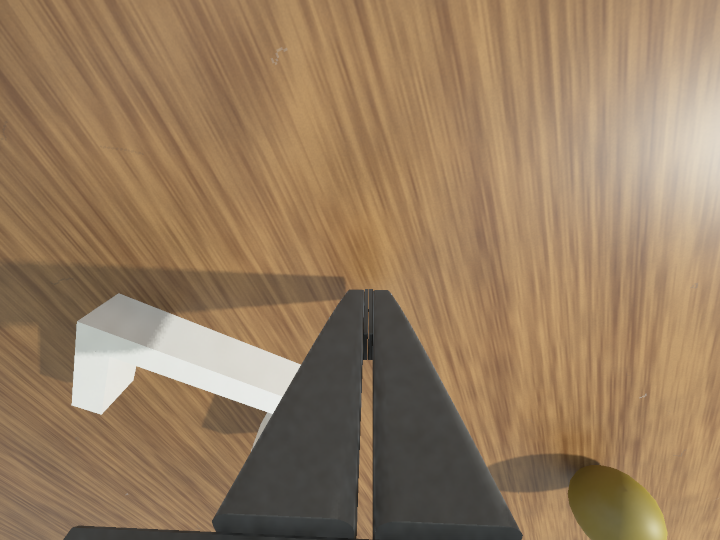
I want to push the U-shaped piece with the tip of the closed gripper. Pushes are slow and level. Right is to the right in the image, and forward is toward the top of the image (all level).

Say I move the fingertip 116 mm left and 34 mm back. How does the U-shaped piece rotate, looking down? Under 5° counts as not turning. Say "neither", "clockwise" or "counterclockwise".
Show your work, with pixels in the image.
The push goes from (368, 300) to (141, 351).
In the image, it goes mostly left.
The center of mass is at (204, 377).
The push's line passes above the center of mass.
Pushing left, above the center of mass, turns it counterclockwise.
Answer: counterclockwise

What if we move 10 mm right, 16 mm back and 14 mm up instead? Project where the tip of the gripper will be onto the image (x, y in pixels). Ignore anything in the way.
(391, 349)

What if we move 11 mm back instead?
(368, 320)

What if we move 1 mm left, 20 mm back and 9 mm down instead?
(366, 322)

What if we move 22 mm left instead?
(319, 299)
